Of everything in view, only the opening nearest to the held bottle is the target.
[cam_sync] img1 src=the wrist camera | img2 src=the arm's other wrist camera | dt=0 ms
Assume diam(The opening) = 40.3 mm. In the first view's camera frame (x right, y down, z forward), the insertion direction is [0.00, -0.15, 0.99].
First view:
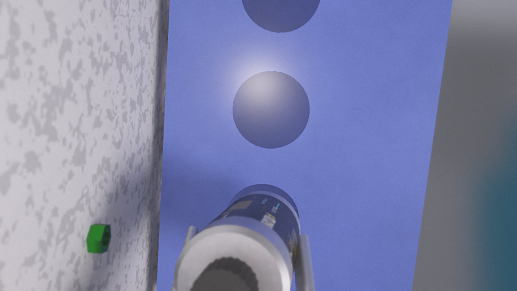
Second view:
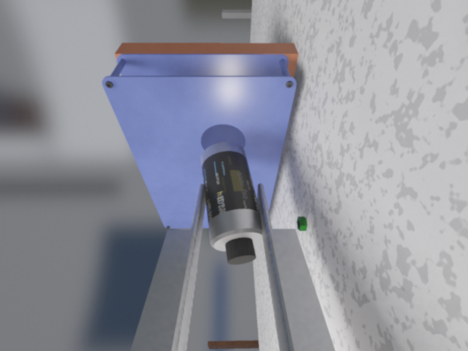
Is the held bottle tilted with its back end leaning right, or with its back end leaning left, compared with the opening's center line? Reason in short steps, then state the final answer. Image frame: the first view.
Leading end at (262, 228)
50 mm back along its center line: (244, 259)
If it were straight, that would be at (263, 272)
The difference has a component of 18.3 px left
At about 2.6 px/mm, that's 18.3 / 2.6 = 7.0 mm
Its back end leans asin(7.0 / 50) = 8° that way, so its leading end points right
So: left
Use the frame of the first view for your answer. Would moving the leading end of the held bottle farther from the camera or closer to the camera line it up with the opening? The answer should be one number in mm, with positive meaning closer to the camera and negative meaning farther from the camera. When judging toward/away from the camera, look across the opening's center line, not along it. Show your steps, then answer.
The first view: leading end at (262, 228), opening at (261, 220)
The second view: leading end at (222, 155), opening at (223, 142)
Let g be the gap along the axis, d the offset away from the first view's camera, and s the offset to the right in the first view
s ≈ 0.1 mm
In the first view it looks 4.0 mm out along the axis: 0.32 g + 0.95 d = 4.0
In the second view it looks 11.4 mm out along the axis: 0.67 g - 0.74 d + 0.1 s = 11.4
Solving: g = 15.8 mm, d = -1.1 mm
So: -1.1
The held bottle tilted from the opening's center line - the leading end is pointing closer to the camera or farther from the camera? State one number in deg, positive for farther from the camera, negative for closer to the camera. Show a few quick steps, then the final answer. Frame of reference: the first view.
Leading end at (262, 228)
50 mm back along its center line: (244, 259)
If it were straight, that would be at (263, 272)
The difference has a component of 13.3 px closer to the camera
At about 2.46 px/mm, that's 13.3 / 2.46 = 5.4 mm
Its back end leans asin(5.4 / 50) = 6° that way, so its leading end points farther from the camera
So: 6
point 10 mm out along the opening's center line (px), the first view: (262, 226)
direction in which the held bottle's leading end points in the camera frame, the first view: [0.14, -0.04, 0.99]
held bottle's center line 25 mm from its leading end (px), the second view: (227, 179)
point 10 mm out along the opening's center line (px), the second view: (223, 149)
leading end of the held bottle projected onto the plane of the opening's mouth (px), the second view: (223, 143)
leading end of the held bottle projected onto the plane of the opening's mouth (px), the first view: (262, 218)
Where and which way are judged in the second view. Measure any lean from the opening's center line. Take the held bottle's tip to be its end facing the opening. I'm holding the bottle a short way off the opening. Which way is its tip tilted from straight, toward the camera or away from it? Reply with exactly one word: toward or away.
toward
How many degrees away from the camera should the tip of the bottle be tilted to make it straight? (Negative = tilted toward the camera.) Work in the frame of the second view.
5°
